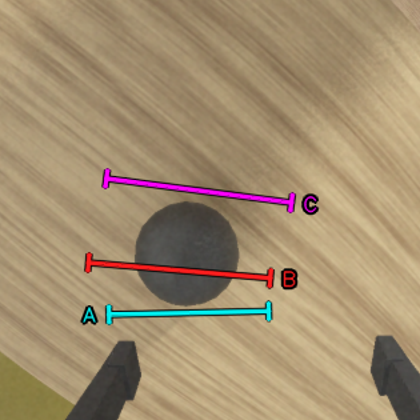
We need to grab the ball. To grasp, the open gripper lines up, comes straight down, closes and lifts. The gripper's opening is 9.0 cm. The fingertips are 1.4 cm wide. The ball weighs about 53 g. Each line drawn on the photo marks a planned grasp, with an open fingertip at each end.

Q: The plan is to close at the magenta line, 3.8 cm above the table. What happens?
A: The fingers miss it, and close on air.
